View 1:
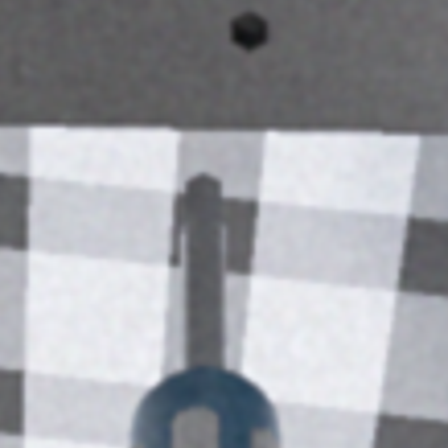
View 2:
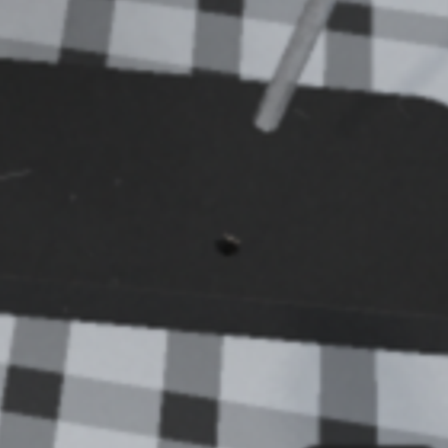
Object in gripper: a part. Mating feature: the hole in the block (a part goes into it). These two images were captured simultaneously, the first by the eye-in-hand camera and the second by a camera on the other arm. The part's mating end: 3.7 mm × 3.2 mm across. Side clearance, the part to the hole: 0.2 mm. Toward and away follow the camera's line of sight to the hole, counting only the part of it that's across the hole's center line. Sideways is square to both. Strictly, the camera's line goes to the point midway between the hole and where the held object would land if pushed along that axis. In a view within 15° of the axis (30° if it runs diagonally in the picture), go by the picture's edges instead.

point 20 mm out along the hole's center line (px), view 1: [227, 118]
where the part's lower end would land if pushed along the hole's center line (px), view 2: [221, 252]
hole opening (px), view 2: [226, 246]
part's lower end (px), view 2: [264, 124]
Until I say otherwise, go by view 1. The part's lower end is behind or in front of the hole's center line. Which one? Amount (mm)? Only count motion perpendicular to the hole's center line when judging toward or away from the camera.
1.8 mm behind
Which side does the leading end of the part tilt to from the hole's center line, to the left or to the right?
left
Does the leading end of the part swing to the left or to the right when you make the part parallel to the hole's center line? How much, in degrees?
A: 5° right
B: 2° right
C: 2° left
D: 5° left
A
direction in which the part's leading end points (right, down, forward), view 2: [-0.17, 0.65, 0.74]
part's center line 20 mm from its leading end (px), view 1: [204, 282]
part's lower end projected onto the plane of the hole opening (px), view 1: [239, 46]
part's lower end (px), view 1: [203, 190]
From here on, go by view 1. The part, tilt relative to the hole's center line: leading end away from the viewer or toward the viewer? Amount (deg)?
7° away
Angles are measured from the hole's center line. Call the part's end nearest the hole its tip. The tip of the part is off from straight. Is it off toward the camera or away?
away
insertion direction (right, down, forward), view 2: [-0.04, 0.59, 0.80]
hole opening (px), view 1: [249, 31]
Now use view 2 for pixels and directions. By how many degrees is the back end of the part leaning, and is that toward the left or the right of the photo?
5°, toward the right.
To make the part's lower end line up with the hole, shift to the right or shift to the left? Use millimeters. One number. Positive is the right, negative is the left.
0.5
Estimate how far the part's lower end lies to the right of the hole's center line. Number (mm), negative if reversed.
-0.5
